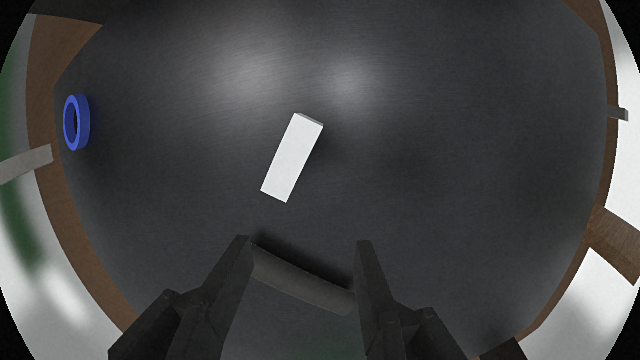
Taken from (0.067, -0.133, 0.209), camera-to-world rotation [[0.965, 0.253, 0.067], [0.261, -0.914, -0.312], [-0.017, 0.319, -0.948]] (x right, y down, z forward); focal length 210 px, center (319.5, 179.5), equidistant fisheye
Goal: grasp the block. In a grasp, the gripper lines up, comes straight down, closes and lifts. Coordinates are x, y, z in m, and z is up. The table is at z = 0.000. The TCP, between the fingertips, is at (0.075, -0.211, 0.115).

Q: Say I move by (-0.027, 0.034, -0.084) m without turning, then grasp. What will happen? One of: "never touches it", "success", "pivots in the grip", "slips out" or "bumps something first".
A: success

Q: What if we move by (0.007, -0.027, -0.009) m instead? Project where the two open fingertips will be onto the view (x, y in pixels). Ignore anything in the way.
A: (261, 274) and (348, 278)

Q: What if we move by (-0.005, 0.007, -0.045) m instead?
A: (263, 207) and (343, 209)

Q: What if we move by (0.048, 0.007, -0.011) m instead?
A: (332, 250) and (420, 248)

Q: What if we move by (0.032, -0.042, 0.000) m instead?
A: (291, 304) and (374, 305)

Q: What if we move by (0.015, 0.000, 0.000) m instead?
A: (275, 258) and (377, 260)

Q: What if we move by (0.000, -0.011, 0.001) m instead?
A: (250, 266) and (348, 271)

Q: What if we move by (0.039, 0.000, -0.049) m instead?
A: (317, 226) and (390, 226)
